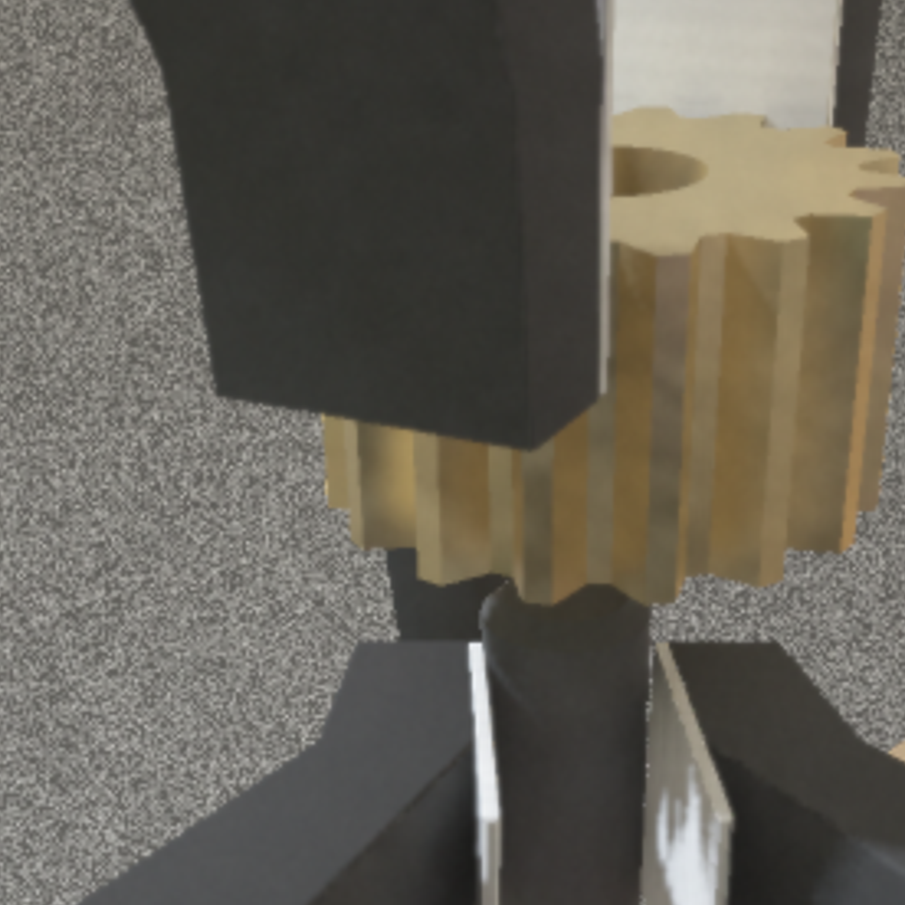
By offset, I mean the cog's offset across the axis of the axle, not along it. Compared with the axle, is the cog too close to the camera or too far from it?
Too far
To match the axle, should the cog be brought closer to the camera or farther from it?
Closer
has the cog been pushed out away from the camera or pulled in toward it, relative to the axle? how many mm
pushed out away from the camera, 2.0 mm
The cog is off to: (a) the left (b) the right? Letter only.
b
